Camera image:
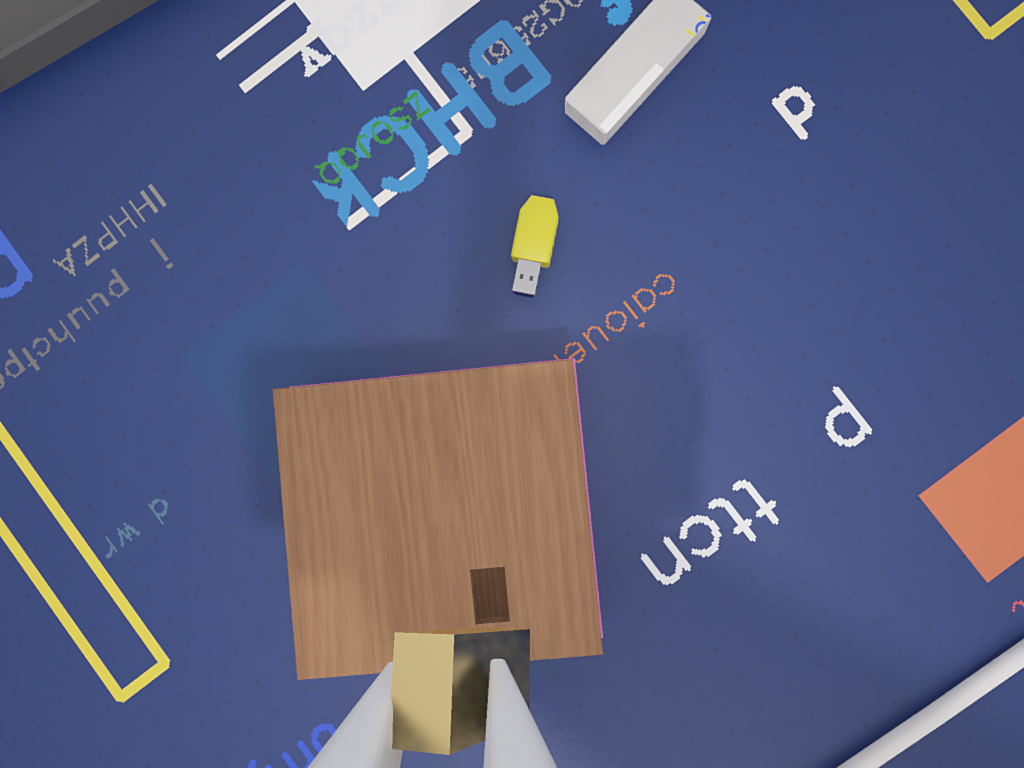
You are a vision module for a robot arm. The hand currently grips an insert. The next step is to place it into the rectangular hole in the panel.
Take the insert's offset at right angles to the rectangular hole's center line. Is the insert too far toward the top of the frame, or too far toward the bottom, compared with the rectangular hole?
Too far toward the top
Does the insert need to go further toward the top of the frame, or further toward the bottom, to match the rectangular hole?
Further toward the bottom
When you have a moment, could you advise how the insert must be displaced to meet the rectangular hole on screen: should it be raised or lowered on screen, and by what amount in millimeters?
Lowered, 8 mm
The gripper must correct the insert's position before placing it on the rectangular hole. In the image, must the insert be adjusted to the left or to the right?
To the left
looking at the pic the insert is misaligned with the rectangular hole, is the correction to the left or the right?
to the left
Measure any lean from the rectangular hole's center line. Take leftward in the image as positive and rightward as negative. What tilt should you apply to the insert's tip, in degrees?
19°
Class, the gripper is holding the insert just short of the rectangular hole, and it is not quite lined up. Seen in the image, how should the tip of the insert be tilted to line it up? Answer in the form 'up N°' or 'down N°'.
up 15°
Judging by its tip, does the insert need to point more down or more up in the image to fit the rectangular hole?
up
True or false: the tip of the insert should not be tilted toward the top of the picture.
False
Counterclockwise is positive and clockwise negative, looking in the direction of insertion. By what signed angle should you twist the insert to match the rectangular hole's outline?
+3°
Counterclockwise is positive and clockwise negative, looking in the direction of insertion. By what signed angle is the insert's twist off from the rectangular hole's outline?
-3°
